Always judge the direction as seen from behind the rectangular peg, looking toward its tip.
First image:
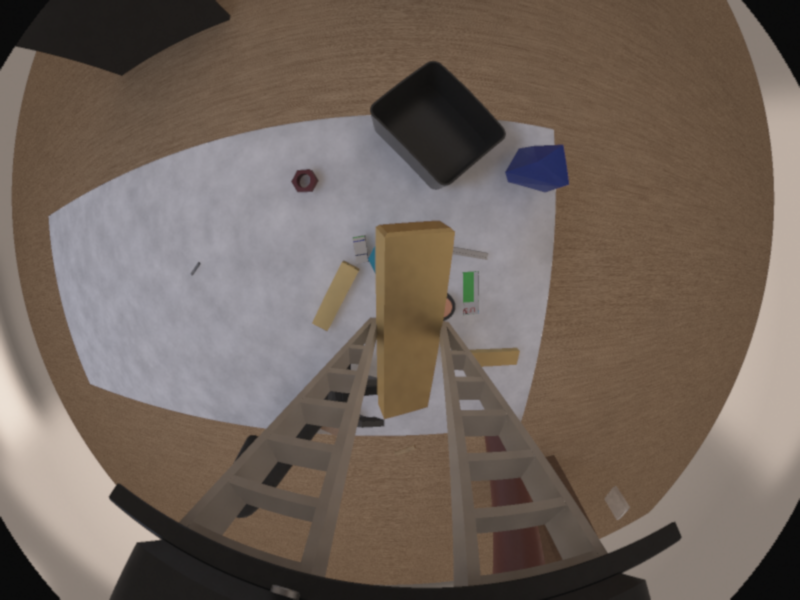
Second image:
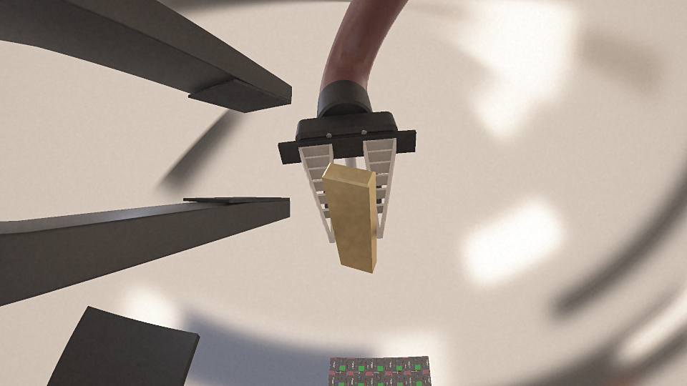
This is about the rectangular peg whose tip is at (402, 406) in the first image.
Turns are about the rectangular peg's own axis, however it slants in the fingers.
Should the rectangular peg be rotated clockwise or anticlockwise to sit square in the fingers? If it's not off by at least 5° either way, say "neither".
clockwise

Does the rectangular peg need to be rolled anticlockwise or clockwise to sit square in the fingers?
clockwise

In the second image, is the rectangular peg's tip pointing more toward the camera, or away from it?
toward
